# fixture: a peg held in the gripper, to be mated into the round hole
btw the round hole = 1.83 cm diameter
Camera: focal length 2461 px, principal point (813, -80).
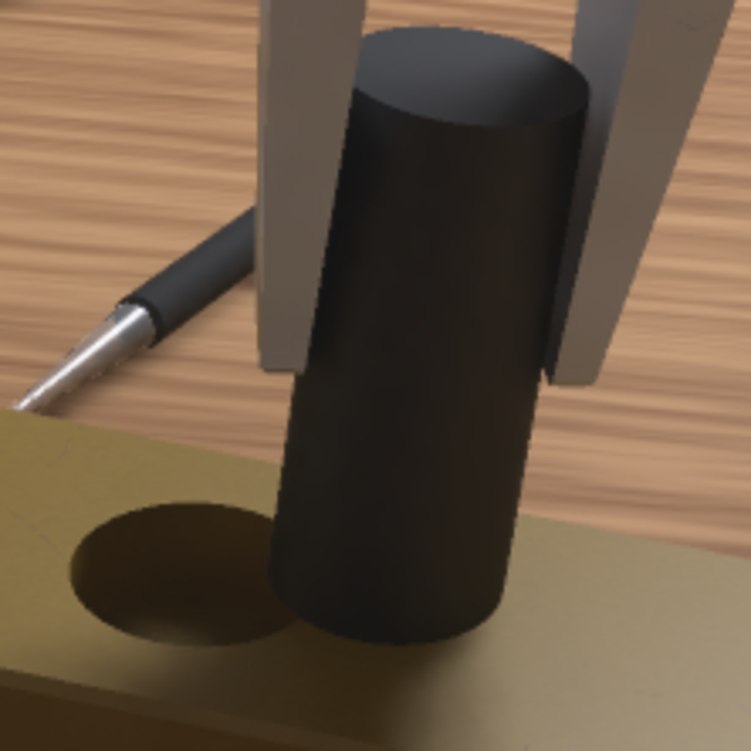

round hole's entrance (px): (198, 571)
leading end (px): (387, 574)
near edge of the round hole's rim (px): (182, 646)
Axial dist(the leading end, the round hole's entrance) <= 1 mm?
yes
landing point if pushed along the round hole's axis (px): (386, 577)
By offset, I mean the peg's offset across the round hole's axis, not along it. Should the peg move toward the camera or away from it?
toward
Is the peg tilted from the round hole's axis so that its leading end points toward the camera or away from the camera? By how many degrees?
0°
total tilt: 1°
